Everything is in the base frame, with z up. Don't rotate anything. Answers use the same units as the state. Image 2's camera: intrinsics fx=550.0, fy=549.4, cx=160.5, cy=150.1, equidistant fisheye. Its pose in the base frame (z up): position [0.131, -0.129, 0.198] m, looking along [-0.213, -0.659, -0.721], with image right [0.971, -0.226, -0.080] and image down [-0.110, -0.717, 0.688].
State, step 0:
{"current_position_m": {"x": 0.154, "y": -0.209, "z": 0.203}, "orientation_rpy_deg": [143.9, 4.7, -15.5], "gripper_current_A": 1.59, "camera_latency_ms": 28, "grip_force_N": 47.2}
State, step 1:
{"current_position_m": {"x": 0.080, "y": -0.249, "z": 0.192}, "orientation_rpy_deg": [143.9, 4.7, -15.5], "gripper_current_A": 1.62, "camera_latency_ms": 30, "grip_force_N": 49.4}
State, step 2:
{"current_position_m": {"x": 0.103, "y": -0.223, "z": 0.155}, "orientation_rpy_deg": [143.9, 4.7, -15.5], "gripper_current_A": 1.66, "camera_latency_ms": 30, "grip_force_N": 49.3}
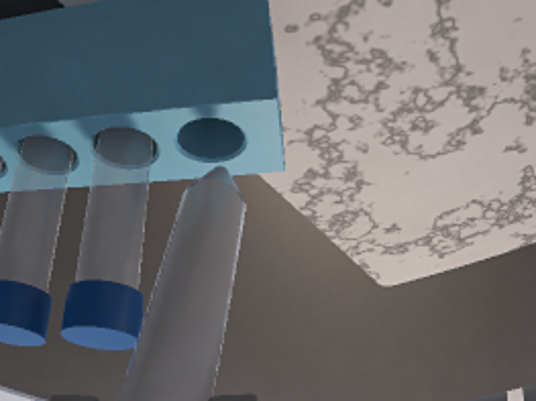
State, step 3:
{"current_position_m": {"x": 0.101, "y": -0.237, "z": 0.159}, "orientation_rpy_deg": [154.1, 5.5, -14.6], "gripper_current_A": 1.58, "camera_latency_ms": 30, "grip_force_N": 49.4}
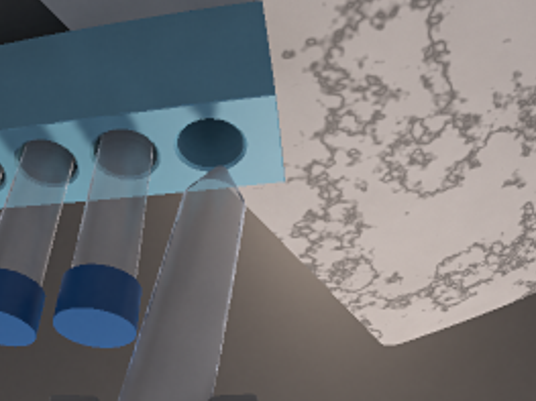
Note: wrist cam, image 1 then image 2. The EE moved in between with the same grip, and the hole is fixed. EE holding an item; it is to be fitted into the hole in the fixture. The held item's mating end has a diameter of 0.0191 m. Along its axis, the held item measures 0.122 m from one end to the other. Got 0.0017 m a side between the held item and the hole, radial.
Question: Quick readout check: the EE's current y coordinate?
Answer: -0.237
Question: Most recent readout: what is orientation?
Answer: [154.1, 5.5, -14.6]
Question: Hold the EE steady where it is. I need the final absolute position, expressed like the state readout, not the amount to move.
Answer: {"x": 0.101, "y": -0.237, "z": 0.159}
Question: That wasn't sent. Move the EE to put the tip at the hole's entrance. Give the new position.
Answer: {"x": 0.097, "y": -0.237, "z": 0.147}
